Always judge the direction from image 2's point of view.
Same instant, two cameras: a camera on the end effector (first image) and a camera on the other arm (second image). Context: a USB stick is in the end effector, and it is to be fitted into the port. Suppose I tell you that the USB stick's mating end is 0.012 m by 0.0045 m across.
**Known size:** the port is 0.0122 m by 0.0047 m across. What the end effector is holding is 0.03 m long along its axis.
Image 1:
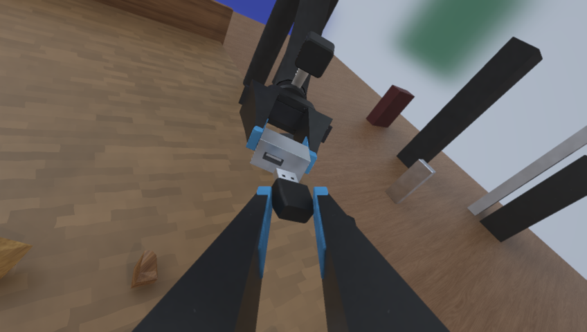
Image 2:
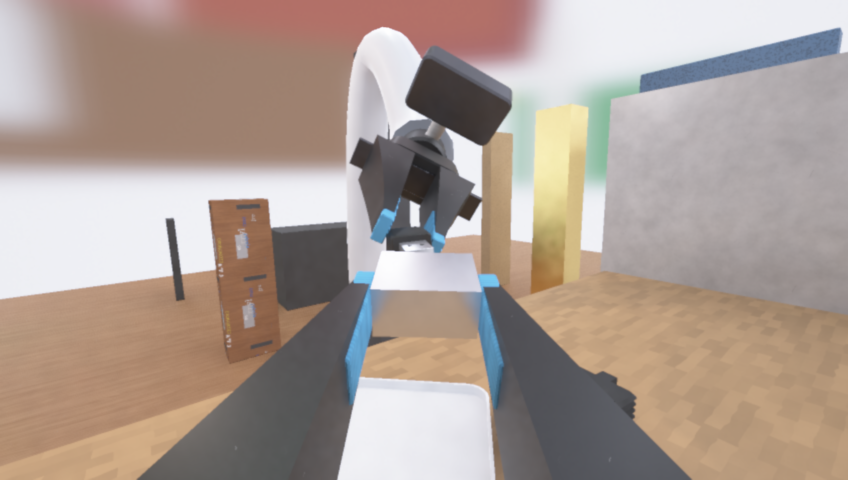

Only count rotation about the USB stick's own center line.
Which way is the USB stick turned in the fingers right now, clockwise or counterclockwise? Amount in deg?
counterclockwise, 29 degrees

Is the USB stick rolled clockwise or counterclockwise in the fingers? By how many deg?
counterclockwise, 29 degrees
